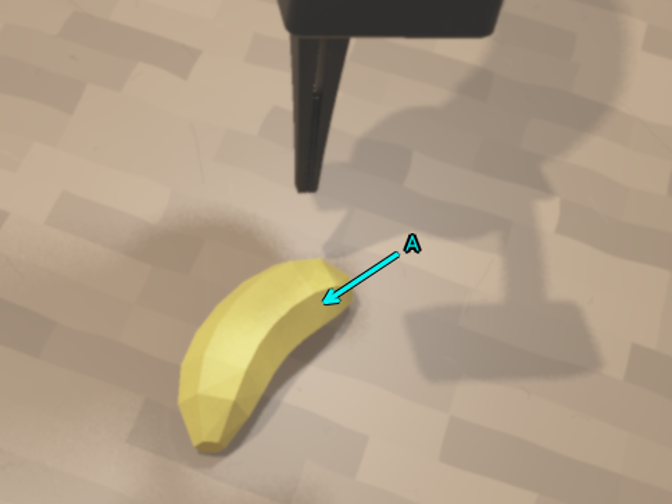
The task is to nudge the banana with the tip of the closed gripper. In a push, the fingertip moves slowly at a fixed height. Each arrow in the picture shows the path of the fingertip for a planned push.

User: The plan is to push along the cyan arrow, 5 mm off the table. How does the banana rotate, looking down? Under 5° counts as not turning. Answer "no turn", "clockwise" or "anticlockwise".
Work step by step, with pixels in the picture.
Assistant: The push goes from (396, 254) to (325, 301).
In the picture, it goes mostly left.
The center of mass is at (258, 335). Projected to the push's height, it's at (256, 346).
The push's line passes through the center of mass.
Pushing left, through the center of mass, slides it with almost no turn.
Answer: no turn
